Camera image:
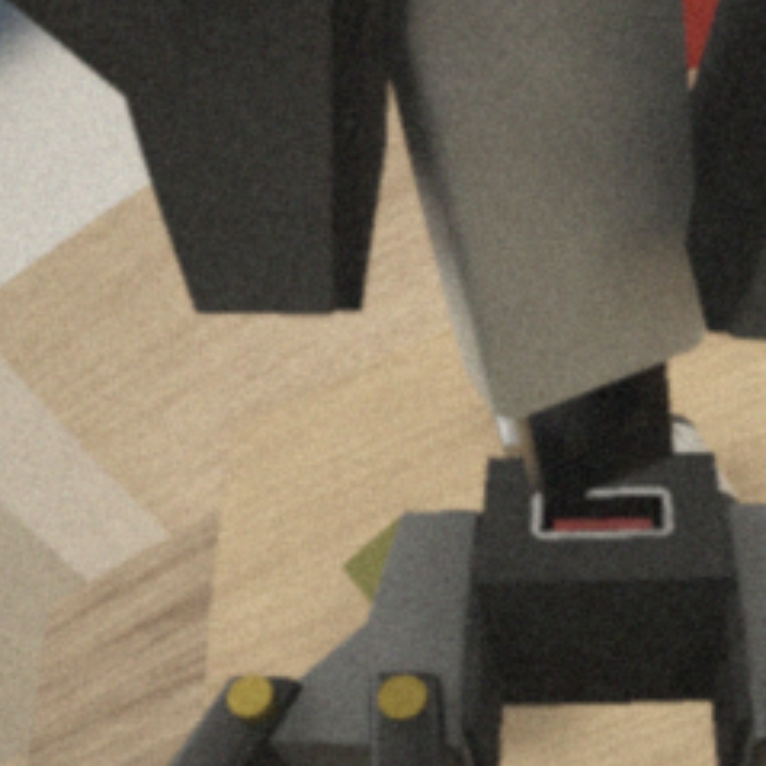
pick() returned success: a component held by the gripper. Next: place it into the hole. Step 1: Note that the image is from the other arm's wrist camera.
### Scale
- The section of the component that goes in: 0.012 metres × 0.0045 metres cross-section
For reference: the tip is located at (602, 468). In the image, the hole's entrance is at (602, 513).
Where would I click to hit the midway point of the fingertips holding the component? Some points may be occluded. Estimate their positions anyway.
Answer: (532, 233)
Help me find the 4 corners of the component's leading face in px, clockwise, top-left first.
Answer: (528, 480), (651, 428), (676, 457), (549, 512)
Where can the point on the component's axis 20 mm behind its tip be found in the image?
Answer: (570, 265)
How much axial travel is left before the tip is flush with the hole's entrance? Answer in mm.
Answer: 11.4 mm
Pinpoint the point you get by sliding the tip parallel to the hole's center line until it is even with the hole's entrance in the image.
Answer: (604, 552)
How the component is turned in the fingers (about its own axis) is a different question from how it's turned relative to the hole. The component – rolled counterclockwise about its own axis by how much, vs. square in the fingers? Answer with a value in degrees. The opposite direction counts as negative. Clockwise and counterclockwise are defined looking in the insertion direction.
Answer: 19
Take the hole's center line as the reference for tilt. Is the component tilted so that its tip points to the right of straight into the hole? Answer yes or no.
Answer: yes
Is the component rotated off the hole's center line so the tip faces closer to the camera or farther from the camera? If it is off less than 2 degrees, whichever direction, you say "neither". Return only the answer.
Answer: closer
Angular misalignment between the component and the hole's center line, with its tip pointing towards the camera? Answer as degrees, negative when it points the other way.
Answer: 3
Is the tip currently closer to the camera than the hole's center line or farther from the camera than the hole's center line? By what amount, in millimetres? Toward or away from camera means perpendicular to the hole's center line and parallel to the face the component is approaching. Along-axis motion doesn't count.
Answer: 5.0 mm closer
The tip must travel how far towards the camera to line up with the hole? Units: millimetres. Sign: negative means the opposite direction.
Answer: -5.0
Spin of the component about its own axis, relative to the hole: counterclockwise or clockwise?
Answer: counterclockwise
